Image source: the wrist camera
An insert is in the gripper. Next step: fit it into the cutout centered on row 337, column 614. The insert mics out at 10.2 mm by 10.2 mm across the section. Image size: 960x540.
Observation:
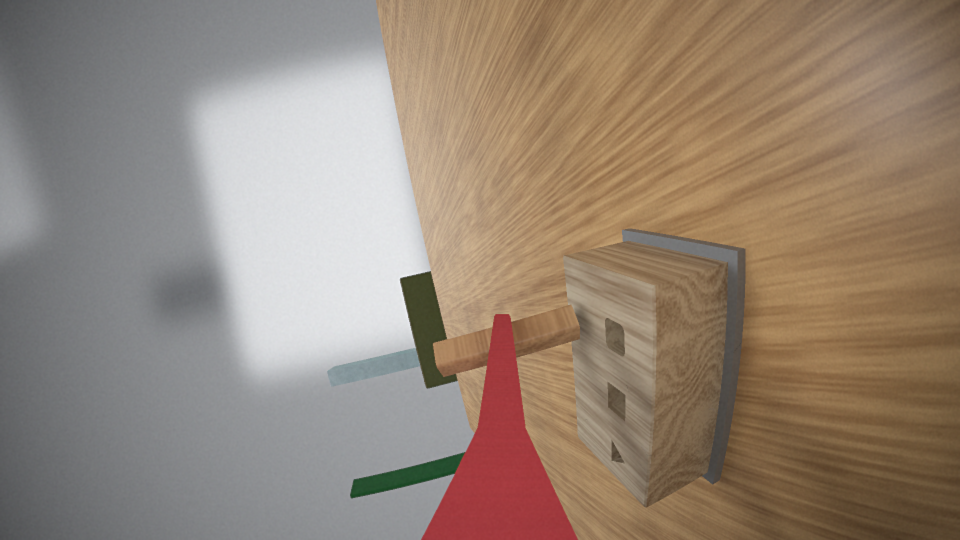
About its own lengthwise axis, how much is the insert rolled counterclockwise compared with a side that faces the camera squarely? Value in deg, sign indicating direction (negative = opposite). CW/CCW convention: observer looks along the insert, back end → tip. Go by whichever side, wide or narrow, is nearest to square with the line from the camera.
+29

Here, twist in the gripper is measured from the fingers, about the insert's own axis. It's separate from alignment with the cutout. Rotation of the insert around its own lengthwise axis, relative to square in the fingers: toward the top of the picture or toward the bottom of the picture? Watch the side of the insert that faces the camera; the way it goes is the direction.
down

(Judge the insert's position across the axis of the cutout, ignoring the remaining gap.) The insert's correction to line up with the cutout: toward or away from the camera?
Toward

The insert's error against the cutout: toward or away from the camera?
Away

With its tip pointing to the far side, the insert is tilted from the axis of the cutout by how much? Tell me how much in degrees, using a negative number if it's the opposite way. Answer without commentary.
-17

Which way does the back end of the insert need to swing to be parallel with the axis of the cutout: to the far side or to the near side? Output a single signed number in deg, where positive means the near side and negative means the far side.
+17

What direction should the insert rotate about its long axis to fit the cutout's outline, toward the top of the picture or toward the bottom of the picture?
up

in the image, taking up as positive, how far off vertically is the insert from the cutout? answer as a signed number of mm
+8.6 mm

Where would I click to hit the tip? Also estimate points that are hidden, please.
(575, 321)

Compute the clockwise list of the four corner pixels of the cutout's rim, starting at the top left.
(604, 316), (624, 326), (625, 358), (606, 346)

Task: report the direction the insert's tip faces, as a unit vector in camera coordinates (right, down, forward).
[0.96, -0.27, -0.05]

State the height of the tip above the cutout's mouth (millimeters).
2.7 mm

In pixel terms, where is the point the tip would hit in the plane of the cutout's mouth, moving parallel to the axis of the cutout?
(582, 319)
